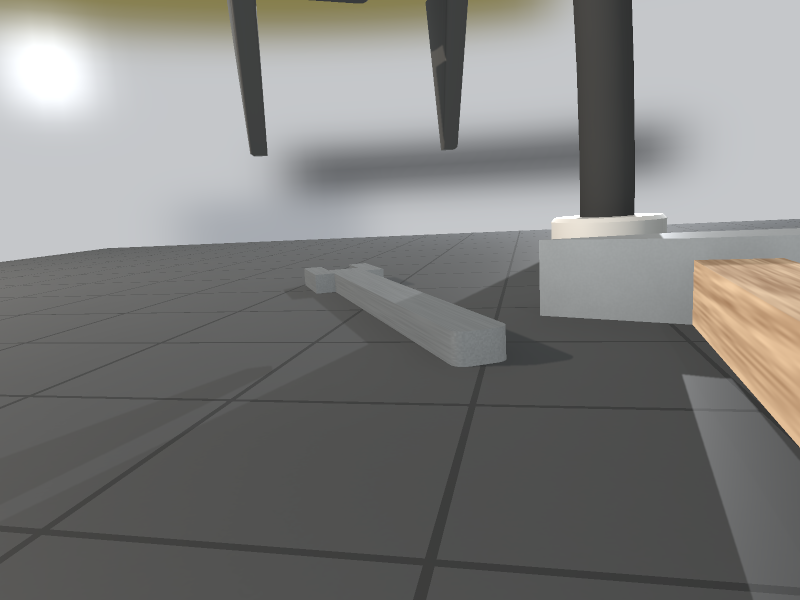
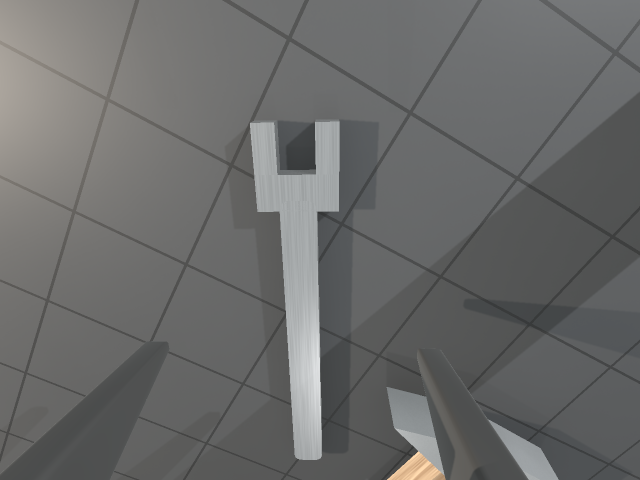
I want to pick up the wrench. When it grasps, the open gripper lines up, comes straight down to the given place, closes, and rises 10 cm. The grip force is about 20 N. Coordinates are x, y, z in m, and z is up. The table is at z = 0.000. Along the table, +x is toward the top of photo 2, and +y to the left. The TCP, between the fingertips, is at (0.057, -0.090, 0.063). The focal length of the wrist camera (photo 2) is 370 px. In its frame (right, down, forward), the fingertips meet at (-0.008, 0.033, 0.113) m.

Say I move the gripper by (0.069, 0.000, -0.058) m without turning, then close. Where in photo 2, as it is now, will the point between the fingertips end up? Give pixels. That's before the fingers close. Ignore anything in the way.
(301, 100)

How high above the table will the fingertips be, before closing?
0.005 m

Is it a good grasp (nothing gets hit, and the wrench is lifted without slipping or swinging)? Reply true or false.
false

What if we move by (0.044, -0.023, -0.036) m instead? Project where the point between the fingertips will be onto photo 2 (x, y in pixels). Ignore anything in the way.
(365, 178)

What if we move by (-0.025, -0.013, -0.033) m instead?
(332, 345)

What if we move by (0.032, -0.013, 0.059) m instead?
(342, 456)

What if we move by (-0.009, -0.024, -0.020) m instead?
(364, 334)

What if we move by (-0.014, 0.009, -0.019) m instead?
(274, 346)

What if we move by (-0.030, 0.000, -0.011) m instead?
(297, 396)
